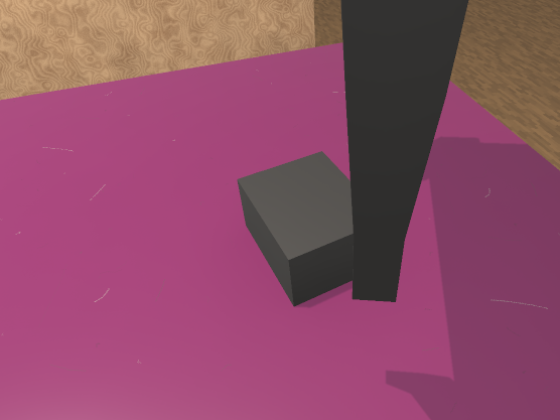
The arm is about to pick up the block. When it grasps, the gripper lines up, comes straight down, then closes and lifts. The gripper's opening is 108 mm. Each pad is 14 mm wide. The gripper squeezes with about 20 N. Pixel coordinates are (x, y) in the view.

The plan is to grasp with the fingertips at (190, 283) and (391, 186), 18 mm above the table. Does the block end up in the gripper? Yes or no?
Yes
